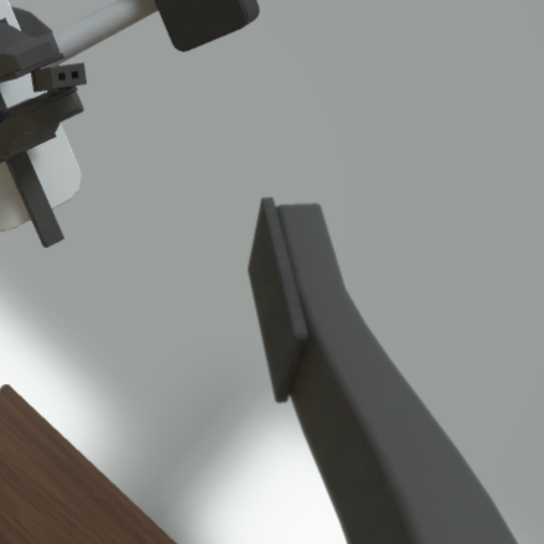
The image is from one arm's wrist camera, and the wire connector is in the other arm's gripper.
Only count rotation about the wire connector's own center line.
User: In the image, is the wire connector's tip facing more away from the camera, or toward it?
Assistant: Toward
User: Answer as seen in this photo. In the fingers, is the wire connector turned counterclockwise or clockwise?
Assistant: Clockwise
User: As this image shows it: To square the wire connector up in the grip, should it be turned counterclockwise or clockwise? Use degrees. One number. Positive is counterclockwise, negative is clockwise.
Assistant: 16
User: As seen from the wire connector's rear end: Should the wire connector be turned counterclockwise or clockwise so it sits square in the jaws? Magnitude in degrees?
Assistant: 16 degrees clockwise
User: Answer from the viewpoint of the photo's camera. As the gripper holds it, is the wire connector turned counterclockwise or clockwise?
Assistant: Clockwise
